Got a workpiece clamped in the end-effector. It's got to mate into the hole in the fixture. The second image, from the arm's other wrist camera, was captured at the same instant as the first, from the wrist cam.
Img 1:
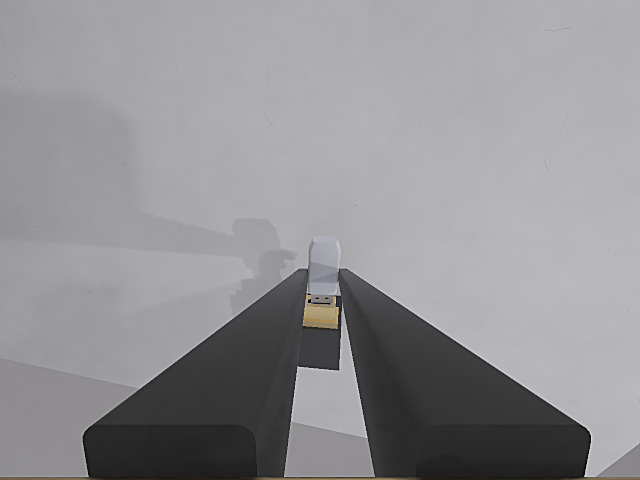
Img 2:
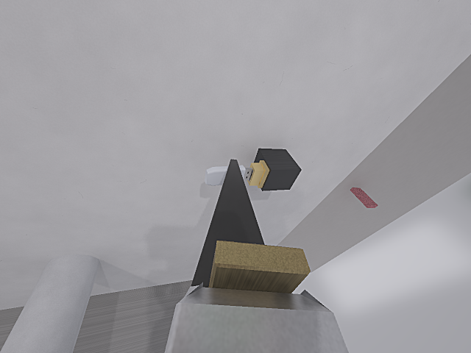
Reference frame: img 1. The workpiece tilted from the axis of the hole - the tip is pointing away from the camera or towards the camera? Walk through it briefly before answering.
If it were straight, the workpiece would be seen about 52° from end-on
It's seen about 44° from end-on
Its tail end leans 52 - 44 = 8° towards the camera, so its tip points away from the camera
Answer: away
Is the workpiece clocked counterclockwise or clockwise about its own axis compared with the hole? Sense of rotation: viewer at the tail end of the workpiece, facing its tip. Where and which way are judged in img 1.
counterclockwise
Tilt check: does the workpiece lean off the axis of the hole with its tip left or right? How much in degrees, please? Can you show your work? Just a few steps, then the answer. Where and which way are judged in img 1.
Tip at (321, 300)
30 mm back along its center line: (323, 263)
If it were straight, that would be at (321, 259)
The difference has a component of 1.9 px right
At about 1.7 px/mm, that's 1.9 / 1.7 = 1.1 mm
Its tail end leans asin(1.1 / 30) = 2° that way, so its tip points left
Answer: left, 2°
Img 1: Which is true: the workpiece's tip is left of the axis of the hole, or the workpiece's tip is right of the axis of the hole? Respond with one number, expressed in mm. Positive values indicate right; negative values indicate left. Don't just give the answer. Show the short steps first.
Tip at (321, 300), hole at (319, 301)
Gap along the axis ≈ 0.7 mm
Pushed straight in, it lands at (321, 301)
Its miss has a component of 2.5 px right
Scale that way ≈ 1.54 px/mm
Offset = 2.5 / 1.54 = 1.6 mm
Answer: 1.6
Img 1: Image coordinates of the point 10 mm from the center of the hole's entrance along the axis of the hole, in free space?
(319, 288)
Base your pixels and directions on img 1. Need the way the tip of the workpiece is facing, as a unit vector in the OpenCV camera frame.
[-0.04, 0.85, 0.52]
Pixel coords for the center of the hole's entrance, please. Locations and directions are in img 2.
(250, 174)
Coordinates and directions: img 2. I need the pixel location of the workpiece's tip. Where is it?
(250, 173)
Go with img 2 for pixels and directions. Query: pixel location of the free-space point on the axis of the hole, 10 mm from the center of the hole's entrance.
(241, 174)
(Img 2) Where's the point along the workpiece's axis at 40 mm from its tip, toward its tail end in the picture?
(212, 176)
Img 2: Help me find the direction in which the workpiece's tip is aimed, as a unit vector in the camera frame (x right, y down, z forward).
[0.90, -0.08, 0.44]
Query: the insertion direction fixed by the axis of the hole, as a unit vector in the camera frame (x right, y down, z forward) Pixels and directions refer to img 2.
[0.95, -0.02, 0.31]
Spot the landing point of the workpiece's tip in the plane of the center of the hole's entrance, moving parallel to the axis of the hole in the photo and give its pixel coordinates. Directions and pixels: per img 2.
(250, 173)
